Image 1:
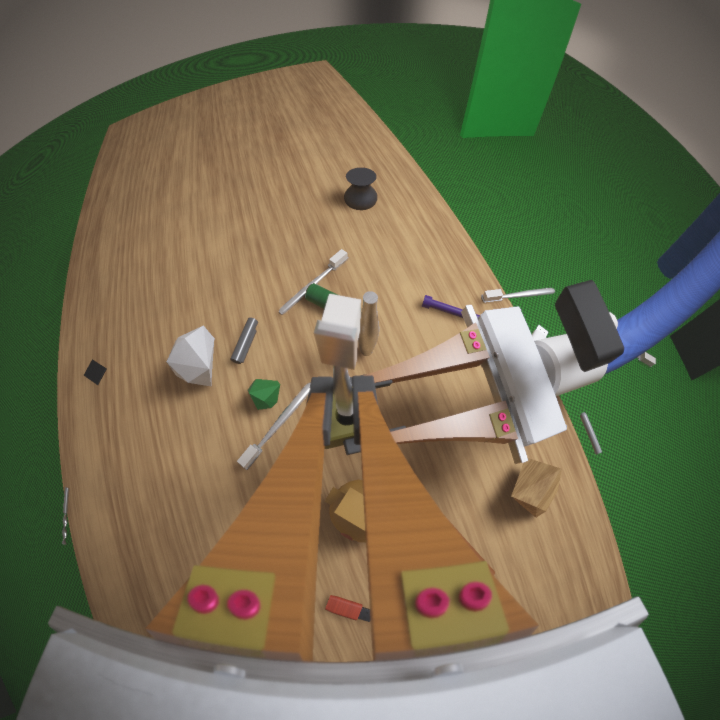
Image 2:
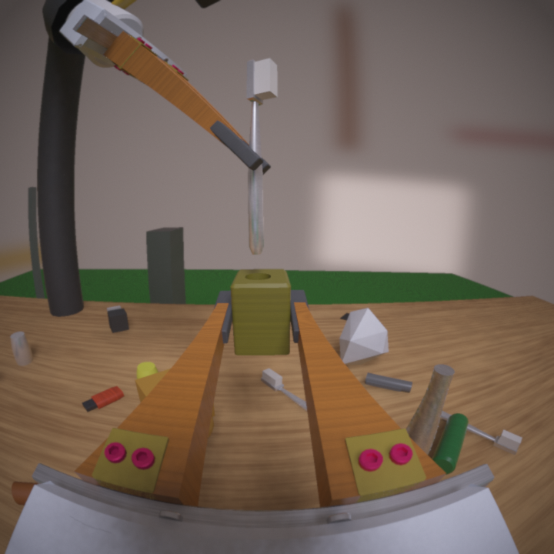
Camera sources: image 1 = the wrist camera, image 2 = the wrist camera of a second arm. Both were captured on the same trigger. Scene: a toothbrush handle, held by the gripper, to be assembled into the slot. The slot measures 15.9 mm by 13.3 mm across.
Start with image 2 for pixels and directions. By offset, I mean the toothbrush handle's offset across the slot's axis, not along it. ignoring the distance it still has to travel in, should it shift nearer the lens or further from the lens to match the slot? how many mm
nearer the lens, 1.8 mm
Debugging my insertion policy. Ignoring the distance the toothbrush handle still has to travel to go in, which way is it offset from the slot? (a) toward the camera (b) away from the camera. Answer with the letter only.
b
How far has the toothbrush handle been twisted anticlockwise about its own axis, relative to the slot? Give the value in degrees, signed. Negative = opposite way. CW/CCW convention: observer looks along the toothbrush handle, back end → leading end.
-26
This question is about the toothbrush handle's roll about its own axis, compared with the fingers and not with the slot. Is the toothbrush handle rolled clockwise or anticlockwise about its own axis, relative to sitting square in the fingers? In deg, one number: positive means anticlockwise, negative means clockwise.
-14
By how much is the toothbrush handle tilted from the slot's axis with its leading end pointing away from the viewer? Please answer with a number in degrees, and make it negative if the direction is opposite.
0
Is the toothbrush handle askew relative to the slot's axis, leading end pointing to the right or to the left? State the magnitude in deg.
0°
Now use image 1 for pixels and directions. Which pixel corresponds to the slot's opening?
(348, 413)
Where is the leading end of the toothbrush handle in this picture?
(345, 411)
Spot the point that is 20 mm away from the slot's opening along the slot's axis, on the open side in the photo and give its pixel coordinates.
(348, 406)
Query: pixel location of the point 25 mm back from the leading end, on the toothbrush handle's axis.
(344, 401)
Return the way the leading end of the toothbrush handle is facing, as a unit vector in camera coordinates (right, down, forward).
[-0.01, 0.34, 0.94]
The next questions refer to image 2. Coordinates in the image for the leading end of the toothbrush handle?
(256, 254)
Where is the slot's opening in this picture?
(258, 276)
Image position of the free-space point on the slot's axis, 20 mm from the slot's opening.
(257, 238)
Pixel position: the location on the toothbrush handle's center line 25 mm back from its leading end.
(255, 205)
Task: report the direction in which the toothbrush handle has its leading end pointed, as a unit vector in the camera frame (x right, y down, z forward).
[0.01, 0.97, 0.22]
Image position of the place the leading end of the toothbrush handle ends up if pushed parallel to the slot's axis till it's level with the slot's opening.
(257, 275)
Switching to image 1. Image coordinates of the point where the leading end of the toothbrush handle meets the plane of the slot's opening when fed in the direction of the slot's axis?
(346, 415)
